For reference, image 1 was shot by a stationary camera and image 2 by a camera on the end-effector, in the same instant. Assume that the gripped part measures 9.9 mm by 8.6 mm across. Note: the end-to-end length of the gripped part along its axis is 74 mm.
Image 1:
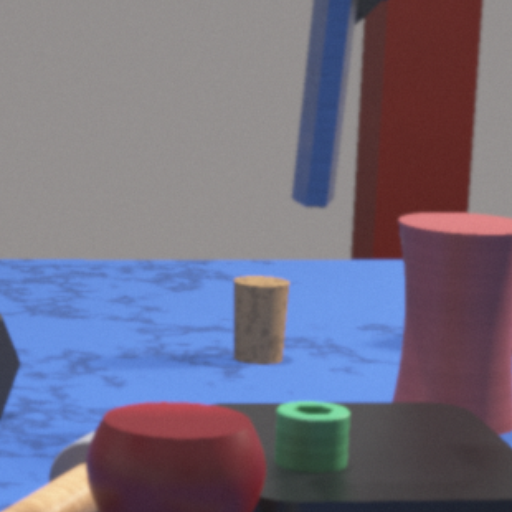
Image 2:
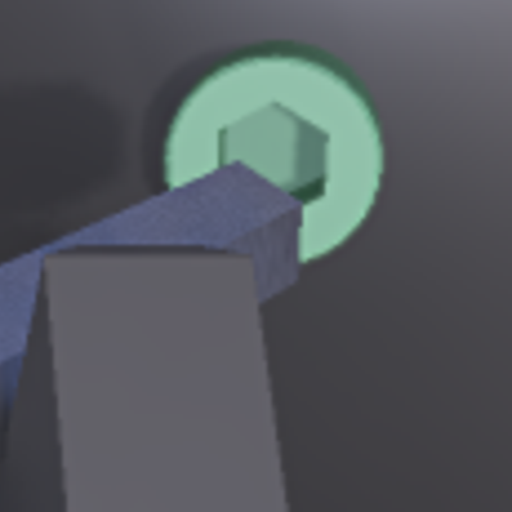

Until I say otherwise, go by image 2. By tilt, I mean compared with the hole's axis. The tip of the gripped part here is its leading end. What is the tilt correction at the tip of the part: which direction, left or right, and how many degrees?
Left, 14.7°
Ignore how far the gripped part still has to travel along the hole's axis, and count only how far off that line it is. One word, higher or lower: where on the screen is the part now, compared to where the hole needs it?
higher
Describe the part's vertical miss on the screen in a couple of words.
Too far up
